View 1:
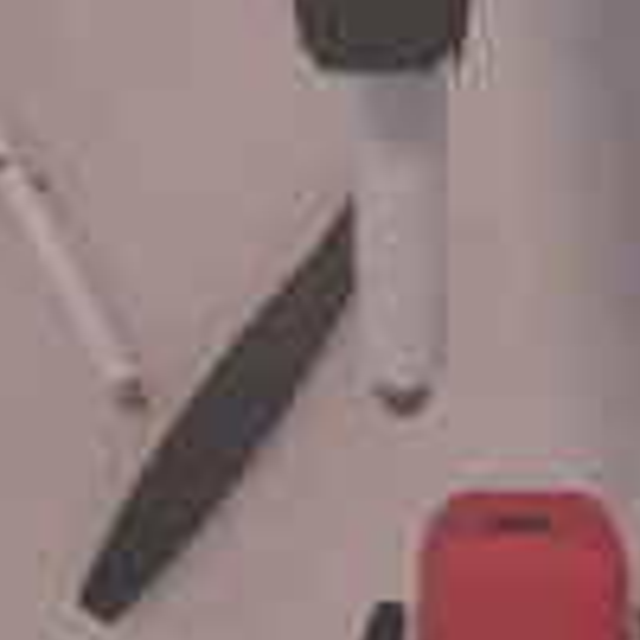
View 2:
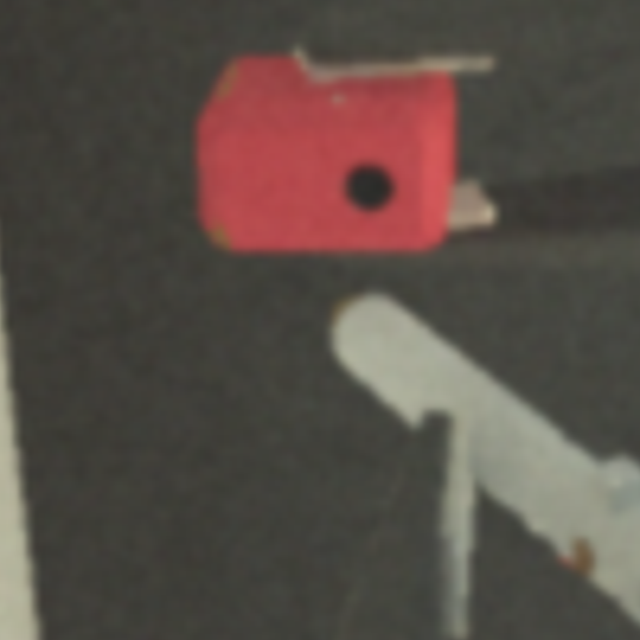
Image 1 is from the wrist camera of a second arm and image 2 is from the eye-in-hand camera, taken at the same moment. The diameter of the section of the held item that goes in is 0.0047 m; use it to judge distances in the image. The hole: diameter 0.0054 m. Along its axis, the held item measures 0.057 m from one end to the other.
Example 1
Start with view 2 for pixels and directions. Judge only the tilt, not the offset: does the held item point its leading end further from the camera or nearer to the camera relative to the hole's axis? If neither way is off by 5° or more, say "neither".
Further

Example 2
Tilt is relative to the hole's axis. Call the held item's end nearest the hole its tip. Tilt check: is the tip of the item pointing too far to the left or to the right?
left

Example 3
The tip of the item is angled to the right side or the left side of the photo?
It is angled to the left side.

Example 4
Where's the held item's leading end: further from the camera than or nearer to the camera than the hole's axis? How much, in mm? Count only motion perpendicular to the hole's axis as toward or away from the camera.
10 mm further

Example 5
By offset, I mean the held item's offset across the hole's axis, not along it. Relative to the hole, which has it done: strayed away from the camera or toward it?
away
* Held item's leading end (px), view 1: [404, 406]
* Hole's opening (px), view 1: [518, 525]
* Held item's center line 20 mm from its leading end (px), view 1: [402, 207]
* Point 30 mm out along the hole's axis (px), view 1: [519, 161]
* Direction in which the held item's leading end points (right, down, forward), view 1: [-0.01, 0.85, 0.53]
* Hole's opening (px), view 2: [369, 187]
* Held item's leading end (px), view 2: [345, 313]
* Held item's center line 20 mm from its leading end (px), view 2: [442, 393]
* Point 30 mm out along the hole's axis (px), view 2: [338, 317]
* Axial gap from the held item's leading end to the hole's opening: 10 mm
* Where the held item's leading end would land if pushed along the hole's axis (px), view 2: [354, 273]
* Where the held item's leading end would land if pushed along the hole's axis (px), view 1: [403, 520]
